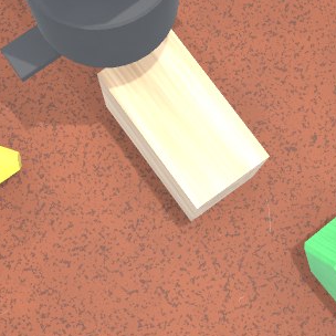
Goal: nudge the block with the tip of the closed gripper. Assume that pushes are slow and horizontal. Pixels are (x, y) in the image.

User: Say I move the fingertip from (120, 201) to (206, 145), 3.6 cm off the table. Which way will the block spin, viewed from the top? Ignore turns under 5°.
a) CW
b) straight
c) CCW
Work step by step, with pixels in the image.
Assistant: In the image, it goes mostly right.
The center of mass is at (180, 128).
The push's line passes below the center of mass.
Pushing right, below the center of mass, turns it counterclockwise.
Answer: c
